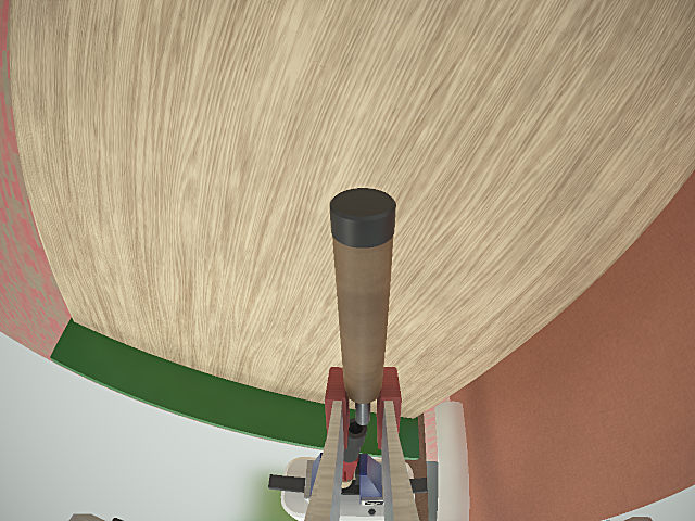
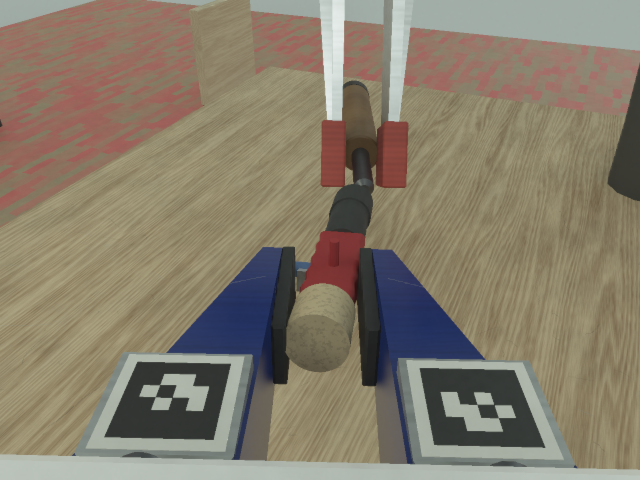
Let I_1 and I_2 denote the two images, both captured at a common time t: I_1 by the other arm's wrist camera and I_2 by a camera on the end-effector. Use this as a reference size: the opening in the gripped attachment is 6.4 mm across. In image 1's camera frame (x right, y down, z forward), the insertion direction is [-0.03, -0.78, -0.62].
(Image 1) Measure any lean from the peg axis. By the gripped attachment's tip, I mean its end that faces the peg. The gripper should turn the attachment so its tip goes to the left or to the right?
So the tip goes to the left.

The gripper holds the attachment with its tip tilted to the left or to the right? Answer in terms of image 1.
The tip is tilted to the right.

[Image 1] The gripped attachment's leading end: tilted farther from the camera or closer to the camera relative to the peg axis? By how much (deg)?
6° farther

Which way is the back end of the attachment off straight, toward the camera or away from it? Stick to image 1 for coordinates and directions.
Toward the camera, by 6°.

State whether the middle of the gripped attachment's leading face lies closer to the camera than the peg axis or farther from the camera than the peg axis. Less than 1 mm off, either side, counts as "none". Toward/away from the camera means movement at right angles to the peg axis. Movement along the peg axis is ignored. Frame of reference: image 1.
none
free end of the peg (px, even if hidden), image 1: (362, 420)
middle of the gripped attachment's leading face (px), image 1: (355, 427)
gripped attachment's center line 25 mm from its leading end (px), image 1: (349, 451)
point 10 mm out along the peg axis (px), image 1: (362, 429)
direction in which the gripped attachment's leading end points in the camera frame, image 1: [0.10, -0.84, -0.53]
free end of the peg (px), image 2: (364, 189)
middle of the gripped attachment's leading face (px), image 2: (353, 202)
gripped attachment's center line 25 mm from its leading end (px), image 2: (344, 237)
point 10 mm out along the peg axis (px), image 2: (365, 205)
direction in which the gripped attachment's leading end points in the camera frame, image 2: [0.14, -0.39, 0.91]
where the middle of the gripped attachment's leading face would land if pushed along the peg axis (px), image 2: (352, 189)
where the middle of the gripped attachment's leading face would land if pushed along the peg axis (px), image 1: (355, 420)

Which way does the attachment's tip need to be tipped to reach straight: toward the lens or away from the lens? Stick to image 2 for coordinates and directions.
Toward the lens, by 7°.
